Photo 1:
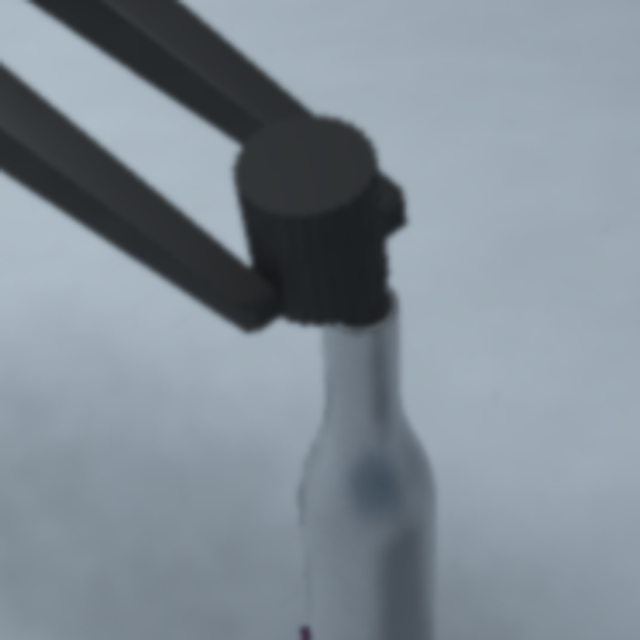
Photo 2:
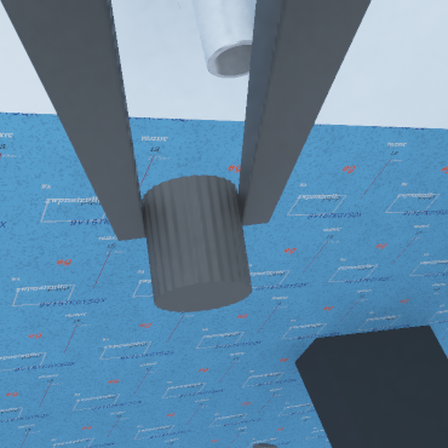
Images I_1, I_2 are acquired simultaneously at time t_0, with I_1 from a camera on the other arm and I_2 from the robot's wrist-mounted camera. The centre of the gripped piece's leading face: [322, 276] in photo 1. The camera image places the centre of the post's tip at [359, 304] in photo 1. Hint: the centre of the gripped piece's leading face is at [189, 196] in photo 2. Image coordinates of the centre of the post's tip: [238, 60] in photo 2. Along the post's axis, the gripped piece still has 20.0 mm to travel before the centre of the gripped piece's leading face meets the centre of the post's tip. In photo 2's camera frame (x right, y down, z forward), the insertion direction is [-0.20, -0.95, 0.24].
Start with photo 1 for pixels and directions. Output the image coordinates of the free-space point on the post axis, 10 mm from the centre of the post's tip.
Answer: [357, 252]

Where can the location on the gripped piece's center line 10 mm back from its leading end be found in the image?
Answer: [313, 219]

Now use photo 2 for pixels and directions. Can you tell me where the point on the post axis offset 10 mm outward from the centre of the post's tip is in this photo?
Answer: [251, 110]

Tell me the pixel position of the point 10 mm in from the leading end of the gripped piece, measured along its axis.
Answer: [196, 248]

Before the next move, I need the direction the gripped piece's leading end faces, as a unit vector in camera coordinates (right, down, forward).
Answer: [-0.13, -0.96, 0.25]

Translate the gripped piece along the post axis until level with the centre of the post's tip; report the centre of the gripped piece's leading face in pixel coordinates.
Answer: [168, 97]

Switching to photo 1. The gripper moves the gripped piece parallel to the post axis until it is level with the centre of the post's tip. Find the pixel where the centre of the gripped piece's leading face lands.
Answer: [329, 381]

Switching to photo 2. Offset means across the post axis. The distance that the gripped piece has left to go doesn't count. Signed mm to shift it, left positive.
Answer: -13.9 mm

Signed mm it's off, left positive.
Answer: 13.9 mm

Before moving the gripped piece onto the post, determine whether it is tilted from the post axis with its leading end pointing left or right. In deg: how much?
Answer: 4 degrees right

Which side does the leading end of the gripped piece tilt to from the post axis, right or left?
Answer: Right

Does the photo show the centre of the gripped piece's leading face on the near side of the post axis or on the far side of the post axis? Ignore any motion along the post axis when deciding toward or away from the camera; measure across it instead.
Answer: Far side

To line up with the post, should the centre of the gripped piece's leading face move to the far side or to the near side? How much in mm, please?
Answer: 6.4 mm to the near side

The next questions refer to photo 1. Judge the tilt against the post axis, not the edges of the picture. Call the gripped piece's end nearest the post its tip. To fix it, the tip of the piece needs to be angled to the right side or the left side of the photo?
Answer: It needs to be angled to the left side.

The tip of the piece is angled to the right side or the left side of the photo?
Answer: It is angled to the right side.
